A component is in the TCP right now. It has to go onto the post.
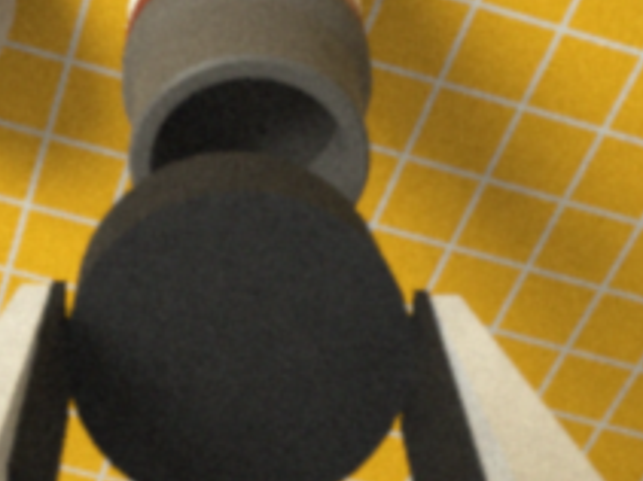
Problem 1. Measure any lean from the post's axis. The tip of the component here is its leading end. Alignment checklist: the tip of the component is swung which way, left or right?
left

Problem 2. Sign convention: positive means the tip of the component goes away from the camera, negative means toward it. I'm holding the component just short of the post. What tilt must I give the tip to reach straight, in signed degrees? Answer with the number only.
-16

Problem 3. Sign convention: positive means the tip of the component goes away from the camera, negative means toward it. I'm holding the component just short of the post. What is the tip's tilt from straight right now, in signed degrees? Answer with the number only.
16

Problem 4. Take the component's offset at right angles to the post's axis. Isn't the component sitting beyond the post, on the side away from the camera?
Yes

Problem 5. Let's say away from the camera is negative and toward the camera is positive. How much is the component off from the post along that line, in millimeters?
-7 mm

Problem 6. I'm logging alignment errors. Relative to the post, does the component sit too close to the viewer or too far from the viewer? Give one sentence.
It sits too far from the viewer.

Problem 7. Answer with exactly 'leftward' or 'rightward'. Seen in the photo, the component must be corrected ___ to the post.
rightward
